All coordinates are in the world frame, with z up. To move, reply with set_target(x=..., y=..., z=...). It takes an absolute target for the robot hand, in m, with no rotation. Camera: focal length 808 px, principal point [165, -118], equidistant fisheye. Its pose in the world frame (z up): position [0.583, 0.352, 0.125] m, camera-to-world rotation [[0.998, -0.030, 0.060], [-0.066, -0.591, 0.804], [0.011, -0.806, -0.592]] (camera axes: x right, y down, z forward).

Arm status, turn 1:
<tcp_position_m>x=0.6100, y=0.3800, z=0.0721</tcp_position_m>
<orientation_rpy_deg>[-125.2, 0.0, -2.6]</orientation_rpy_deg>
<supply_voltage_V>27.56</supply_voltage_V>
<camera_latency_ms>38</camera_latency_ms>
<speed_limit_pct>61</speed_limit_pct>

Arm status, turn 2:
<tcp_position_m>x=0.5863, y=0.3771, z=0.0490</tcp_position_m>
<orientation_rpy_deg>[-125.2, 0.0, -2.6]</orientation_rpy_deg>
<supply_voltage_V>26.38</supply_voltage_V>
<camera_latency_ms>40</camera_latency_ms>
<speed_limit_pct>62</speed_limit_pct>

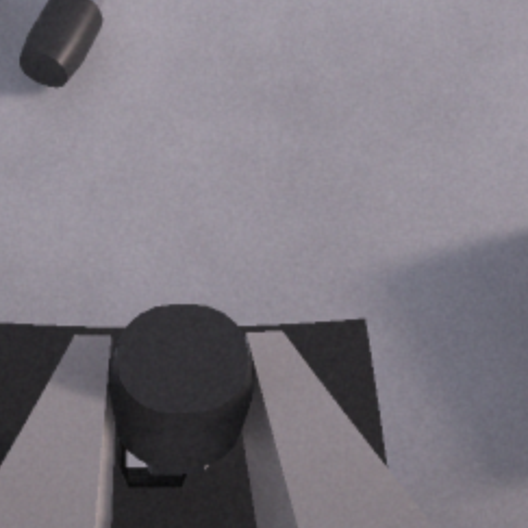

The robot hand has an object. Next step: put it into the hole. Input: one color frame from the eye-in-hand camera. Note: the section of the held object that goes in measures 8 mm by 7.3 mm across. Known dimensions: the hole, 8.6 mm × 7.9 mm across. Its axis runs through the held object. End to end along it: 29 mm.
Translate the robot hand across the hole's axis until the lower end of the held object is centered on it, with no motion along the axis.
set_target(x=0.5840, y=0.3775, z=0.0490)
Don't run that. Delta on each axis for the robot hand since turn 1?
x=-0.0237, y=-0.0029, z=-0.0231
